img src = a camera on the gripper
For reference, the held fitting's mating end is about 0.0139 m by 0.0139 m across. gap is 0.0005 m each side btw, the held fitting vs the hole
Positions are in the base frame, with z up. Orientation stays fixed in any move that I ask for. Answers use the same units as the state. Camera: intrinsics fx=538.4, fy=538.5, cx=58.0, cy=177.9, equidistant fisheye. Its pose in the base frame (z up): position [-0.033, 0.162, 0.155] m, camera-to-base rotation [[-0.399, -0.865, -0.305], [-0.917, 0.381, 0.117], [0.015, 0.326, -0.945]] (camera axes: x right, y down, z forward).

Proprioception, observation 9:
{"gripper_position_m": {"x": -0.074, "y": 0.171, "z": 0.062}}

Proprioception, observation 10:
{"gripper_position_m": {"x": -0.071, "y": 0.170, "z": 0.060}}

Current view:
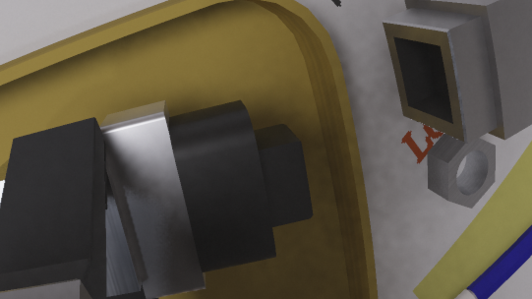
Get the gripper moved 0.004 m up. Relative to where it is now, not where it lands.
{"x": 0.000, "y": 0.000, "z": 0.004}
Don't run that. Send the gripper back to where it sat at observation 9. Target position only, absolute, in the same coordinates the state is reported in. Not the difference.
{"x": -0.074, "y": 0.171, "z": 0.062}
